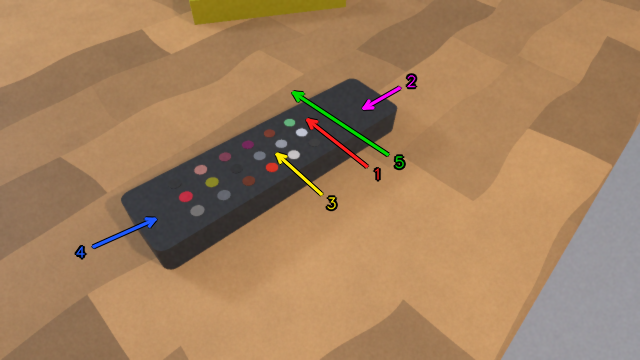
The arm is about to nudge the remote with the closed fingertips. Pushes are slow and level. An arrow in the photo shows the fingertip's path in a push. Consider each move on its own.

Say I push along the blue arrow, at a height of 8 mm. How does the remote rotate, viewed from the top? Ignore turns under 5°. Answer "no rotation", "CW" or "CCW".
no rotation

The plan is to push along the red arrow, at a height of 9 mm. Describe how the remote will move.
It slides, and turns counterclockwise by about 25° (seen from above).

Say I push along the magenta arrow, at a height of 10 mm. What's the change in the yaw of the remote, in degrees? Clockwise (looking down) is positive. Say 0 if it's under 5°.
0
